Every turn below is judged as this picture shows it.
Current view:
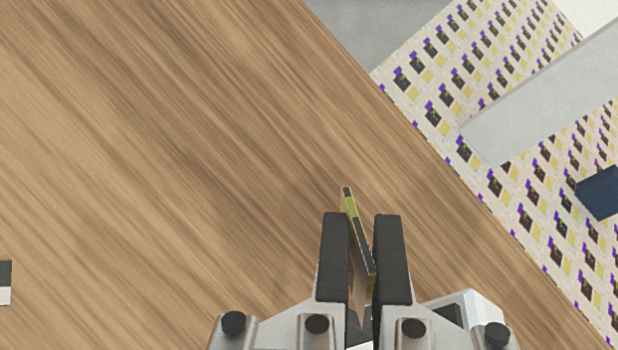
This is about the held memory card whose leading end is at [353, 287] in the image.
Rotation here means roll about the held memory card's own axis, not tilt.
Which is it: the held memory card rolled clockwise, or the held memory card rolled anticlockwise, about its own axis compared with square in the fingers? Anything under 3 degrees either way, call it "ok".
Anticlockwise

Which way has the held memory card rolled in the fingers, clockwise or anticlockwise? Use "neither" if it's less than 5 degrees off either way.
Anticlockwise
